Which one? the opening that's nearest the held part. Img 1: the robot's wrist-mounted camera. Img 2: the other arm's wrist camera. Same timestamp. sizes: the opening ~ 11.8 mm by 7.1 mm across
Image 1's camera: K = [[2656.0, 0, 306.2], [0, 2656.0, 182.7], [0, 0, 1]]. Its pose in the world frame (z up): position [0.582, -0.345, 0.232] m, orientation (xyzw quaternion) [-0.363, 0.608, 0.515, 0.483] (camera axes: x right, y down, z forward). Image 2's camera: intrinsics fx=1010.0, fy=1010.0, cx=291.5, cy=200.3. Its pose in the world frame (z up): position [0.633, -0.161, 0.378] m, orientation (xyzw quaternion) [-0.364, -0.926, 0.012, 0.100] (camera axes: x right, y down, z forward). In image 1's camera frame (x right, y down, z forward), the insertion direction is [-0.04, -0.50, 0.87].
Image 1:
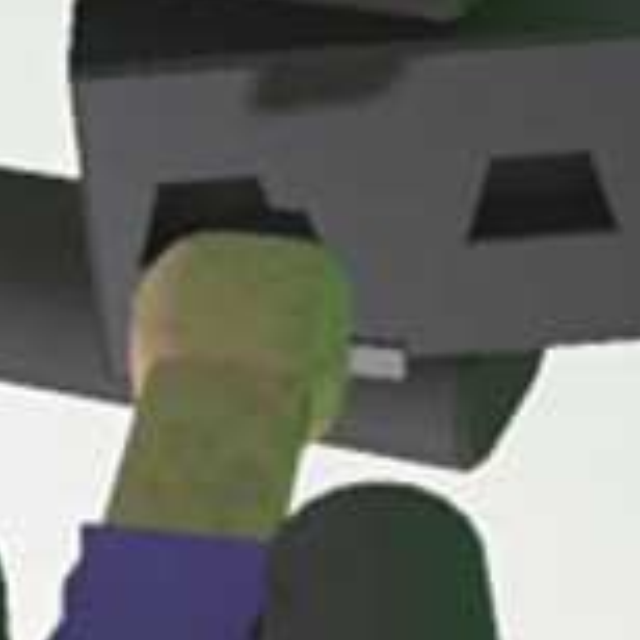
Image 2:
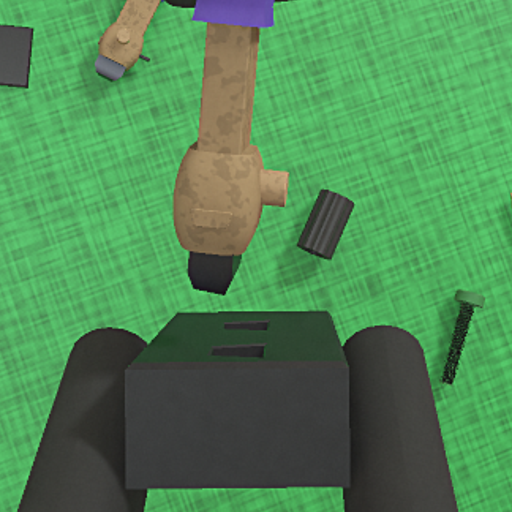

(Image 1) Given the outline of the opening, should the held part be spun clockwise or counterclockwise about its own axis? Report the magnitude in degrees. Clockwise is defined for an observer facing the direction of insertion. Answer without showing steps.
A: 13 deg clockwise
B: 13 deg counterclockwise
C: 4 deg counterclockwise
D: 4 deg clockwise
C
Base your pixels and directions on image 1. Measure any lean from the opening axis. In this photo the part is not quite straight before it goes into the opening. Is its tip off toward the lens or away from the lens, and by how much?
Toward the lens, 7°
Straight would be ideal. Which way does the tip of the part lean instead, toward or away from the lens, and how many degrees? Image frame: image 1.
Toward the lens, 7°
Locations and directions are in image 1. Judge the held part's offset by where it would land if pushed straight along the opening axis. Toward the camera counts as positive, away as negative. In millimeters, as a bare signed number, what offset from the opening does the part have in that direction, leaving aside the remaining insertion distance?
4
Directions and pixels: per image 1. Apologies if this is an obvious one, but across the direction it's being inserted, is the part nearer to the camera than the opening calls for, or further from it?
nearer
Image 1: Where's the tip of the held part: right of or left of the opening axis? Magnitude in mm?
4 mm right
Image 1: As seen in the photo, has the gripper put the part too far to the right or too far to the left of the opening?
It has put it too far to the right.
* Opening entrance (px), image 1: (212, 221)
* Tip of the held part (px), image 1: (270, 232)
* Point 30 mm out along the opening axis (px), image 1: (214, 448)
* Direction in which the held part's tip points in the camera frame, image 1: [0.15, -0.59, 0.79]
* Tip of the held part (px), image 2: (212, 286)
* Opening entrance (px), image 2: (237, 350)
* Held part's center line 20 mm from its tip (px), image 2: (224, 146)
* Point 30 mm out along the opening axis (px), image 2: (235, 130)
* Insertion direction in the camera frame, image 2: [0.01, 1.00, 0.01]
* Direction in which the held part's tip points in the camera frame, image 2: [-0.10, 0.98, 0.20]
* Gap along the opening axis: 8 mm
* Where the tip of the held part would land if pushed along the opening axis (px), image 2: (213, 345)
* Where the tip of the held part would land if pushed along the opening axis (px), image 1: (268, 175)
